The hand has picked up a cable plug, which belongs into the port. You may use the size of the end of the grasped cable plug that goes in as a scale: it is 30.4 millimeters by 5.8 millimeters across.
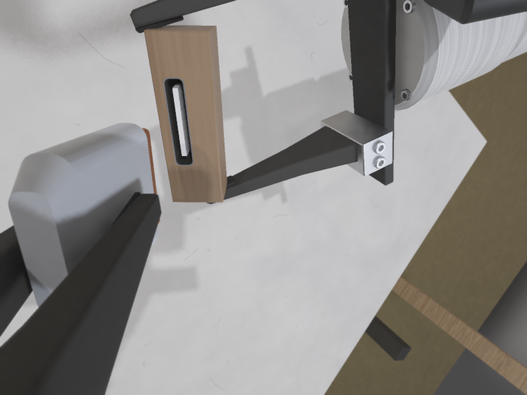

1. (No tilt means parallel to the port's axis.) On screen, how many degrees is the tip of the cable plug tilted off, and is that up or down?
10°, down

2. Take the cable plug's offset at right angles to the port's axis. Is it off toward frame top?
No

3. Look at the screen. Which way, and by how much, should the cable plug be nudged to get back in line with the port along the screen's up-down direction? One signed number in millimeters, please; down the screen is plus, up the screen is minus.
-8.9 mm

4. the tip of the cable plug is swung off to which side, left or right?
right

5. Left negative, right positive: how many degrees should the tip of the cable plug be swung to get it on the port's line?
-3°

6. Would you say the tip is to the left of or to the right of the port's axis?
left

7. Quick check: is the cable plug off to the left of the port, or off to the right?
It's off to the left.
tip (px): x=146, y=178
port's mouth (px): x=179, y=124
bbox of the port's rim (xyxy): [163, 78, 193, 164]
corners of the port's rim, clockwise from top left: x=163, y=78, x=182, y=78, x=193, y=164, x=176, y=164
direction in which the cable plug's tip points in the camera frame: [0.06, -0.37, 0.93]
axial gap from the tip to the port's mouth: 22.3 mm
